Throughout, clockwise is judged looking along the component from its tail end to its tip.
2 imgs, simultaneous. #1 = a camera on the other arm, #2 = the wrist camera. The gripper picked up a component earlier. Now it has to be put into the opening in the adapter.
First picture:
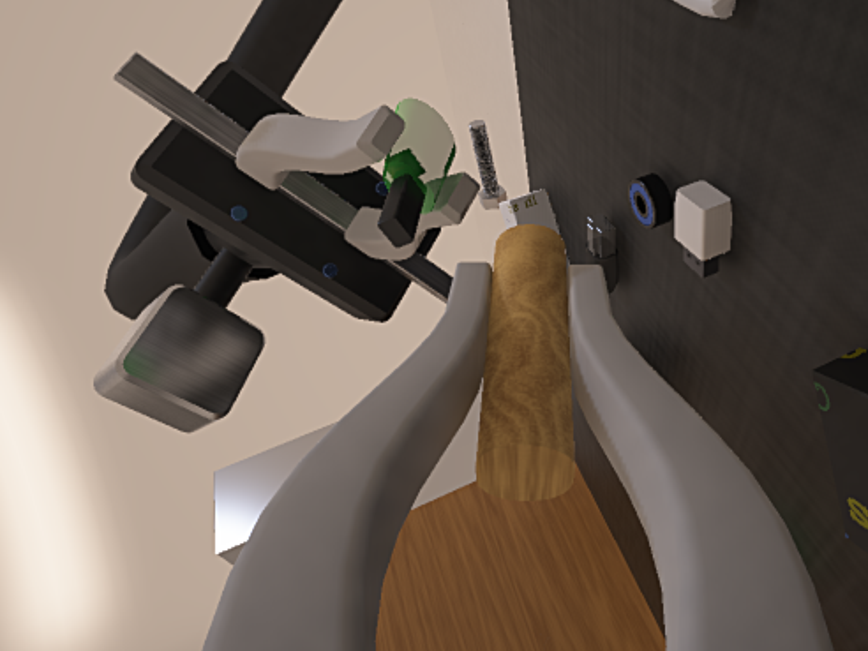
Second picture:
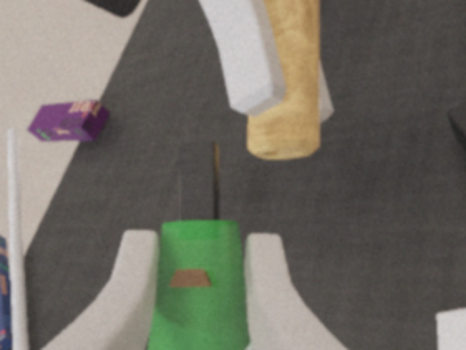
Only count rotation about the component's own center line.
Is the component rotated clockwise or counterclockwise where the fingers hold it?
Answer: Counterclockwise
